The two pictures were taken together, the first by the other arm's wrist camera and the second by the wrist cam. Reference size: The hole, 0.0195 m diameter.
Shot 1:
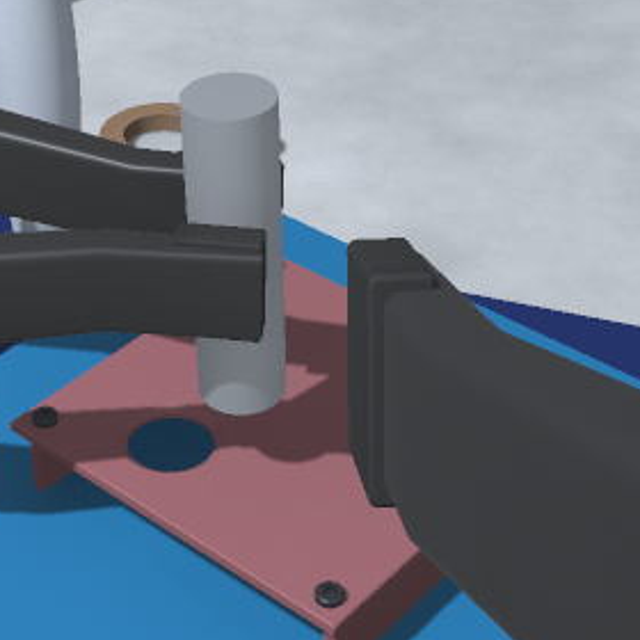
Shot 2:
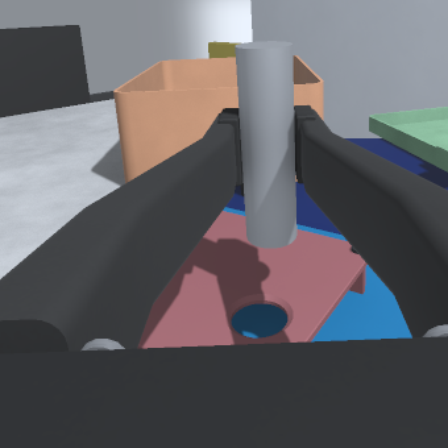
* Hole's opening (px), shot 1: [171, 437]
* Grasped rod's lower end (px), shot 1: [242, 386]
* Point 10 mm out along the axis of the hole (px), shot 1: [170, 402]
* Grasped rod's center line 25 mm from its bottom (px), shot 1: [237, 288]
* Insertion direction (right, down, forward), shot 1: [0.02, 0.79, 0.61]
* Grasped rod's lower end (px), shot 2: [271, 234]
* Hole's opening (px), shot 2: [259, 314]
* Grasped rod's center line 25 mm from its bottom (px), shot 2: [269, 170]
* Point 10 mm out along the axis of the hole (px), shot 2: [257, 288]
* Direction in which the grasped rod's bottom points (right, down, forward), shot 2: [0.04, 0.95, 0.31]
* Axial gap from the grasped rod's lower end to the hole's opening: 20.9 mm
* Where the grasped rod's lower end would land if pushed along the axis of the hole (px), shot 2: [273, 285]
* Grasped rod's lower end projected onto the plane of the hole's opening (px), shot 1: [241, 461]
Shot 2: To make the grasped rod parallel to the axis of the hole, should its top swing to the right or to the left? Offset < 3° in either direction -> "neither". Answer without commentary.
neither
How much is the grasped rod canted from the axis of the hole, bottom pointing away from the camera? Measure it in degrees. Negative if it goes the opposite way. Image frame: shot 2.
2.7
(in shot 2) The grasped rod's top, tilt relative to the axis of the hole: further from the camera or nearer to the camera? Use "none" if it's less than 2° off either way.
Nearer
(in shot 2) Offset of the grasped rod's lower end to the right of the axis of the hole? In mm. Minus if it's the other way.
5.6
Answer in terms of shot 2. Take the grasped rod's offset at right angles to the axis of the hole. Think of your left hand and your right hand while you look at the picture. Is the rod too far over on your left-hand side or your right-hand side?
It's too far over on the right-hand side.
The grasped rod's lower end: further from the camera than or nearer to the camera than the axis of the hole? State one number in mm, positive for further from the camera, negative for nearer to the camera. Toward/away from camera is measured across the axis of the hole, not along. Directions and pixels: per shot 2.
16.3
